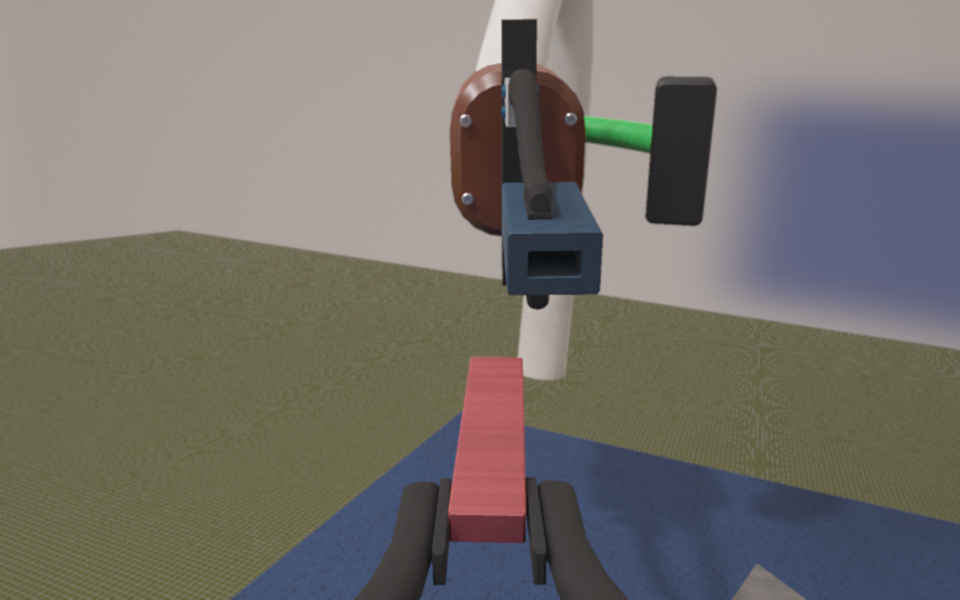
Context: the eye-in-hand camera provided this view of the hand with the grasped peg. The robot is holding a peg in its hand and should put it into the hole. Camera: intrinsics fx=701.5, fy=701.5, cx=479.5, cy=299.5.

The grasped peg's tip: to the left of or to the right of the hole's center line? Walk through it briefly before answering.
Tip at (496, 367), hole at (554, 264)
Gap along the axis ≈ 6.9 mm
Pushed straight in, it lands at (496, 355)
Its miss has a component of 70.2 px to the left
Scale that way ≈ 3.77 px/mm
Offset = 70.2 / 3.77 = 18.6 mm
Final answer: Left

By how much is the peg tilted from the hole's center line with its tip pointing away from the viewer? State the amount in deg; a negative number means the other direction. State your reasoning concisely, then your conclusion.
If it were straight, the peg would be seen about 28° from end-on
It's seen about 25° from end-on
Its rear end leans 28 - 25 = 3° toward the viewer, so its tip points away from the viewer
Final answer: +3

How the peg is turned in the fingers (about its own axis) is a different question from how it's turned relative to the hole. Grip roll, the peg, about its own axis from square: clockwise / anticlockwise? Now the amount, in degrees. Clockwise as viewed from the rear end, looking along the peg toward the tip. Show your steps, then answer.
Across its tip, its midline runs from (473, 367) to (520, 368)
Square in the fingers, that would run from (473, 367) to (520, 368)
So it's rolled about 0°
Final answer: 0 degrees

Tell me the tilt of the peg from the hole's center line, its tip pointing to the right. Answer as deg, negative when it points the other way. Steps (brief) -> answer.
Tip at (496, 367)
50 mm back along its center line: (490, 476)
If it were straight, that would be at (501, 487)
The difference has a component of 9.5 px to the left
At about 5.05 px/mm, that's 9.5 / 5.05 = 1.9 mm
Its rear end leans asin(1.9 / 50) = 2° that way, so its tip points to the right
Final answer: +2

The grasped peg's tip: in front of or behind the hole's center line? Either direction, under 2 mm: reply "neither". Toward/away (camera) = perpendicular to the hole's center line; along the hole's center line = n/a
Behind

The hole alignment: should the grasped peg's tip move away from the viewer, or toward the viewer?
Toward
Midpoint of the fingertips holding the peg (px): (488, 491)
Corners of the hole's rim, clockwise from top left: (527, 251), (582, 251), (581, 276), (527, 277)
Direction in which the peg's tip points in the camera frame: [0.05, -0.34, 0.94]
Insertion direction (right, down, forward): [0.00, -0.39, 0.92]
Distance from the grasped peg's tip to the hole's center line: 30.4 mm
